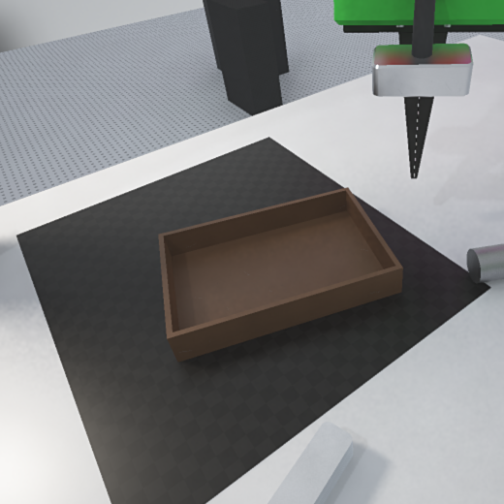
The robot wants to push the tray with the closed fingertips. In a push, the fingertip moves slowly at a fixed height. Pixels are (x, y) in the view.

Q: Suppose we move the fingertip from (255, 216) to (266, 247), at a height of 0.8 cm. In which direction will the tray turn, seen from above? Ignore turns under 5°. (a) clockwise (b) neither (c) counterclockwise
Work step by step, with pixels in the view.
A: In the view, it goes mostly down.
The center of mass is at (276, 266).
The push's line passes through the center of mass.
Pushing down, through the center of mass, slides it with almost no turn.
Answer: b
